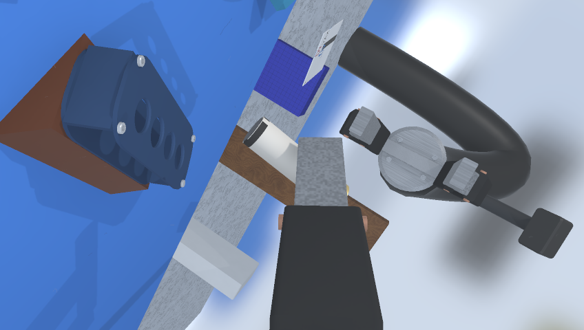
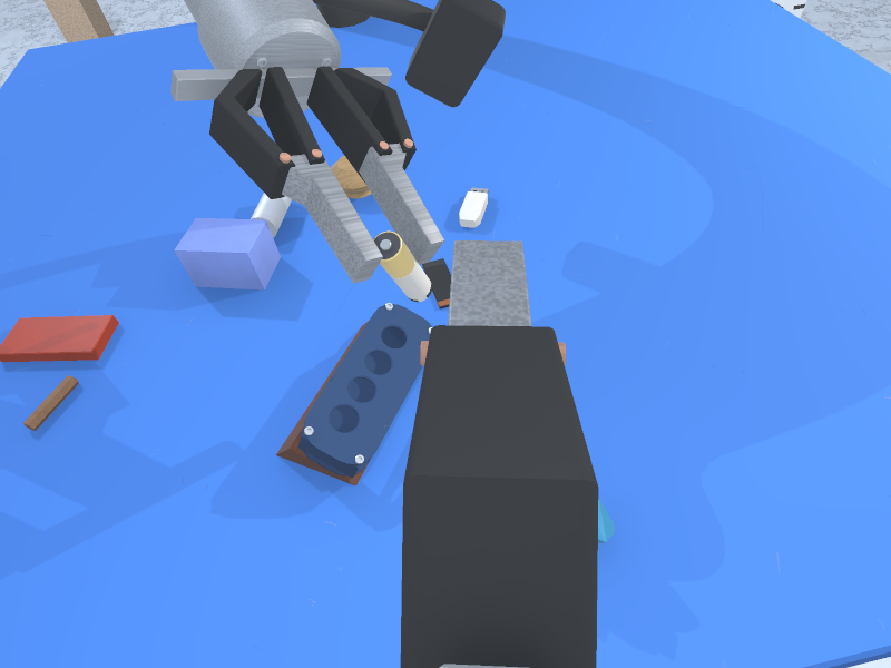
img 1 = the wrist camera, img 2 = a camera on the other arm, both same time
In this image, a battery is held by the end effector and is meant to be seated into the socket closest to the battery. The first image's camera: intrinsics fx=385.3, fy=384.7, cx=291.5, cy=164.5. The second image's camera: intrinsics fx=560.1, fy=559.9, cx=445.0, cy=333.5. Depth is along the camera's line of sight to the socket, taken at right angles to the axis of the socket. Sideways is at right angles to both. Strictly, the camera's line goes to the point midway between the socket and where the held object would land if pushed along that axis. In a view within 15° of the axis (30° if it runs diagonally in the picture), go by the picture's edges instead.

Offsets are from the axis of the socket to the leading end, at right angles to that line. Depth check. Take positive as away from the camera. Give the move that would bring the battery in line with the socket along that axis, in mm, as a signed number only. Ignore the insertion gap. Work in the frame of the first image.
+2.1
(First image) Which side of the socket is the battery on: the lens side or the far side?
the lens side
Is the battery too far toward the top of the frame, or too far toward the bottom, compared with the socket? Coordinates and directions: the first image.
Too far toward the top
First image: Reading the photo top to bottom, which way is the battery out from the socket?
Toward the top
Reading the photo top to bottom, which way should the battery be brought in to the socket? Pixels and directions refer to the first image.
Toward the bottom
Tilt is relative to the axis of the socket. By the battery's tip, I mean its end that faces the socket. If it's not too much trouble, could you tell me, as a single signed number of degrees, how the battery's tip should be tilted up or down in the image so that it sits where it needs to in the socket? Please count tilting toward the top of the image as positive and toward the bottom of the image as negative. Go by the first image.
-30.6°
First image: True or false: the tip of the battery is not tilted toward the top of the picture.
False
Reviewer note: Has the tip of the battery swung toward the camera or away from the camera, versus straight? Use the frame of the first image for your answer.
The tip has swung 16.2° toward the camera.
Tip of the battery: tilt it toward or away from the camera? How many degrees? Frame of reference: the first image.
Away, 16.2°
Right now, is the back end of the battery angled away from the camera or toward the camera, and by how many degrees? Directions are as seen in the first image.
Away from the camera, 16.2 degrees
